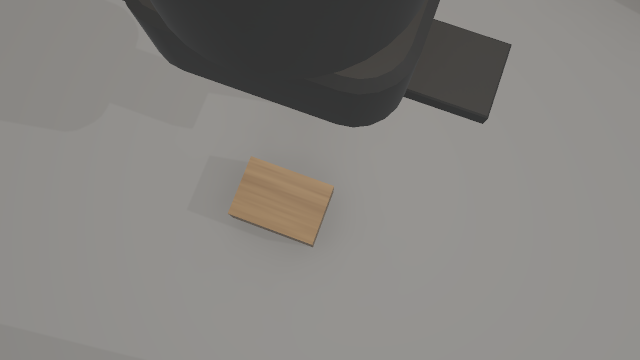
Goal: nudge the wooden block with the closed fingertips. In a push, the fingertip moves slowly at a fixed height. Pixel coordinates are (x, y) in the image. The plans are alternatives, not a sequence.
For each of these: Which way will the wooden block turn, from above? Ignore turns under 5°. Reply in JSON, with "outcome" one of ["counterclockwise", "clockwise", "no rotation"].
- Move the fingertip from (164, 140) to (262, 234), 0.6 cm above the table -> {"outcome": "counterclockwise"}
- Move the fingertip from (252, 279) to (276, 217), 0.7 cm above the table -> {"outcome": "no rotation"}
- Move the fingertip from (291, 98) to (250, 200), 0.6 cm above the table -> {"outcome": "counterclockwise"}
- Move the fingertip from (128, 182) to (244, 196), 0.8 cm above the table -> {"outcome": "no rotation"}
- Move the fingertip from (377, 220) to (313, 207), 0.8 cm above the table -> {"outcome": "no rotation"}
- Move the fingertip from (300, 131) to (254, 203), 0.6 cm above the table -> {"outcome": "counterclockwise"}
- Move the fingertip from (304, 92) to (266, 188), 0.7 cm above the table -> {"outcome": "counterclockwise"}
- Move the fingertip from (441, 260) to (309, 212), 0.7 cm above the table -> {"outcome": "no rotation"}
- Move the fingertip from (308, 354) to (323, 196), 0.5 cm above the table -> {"outcome": "counterclockwise"}
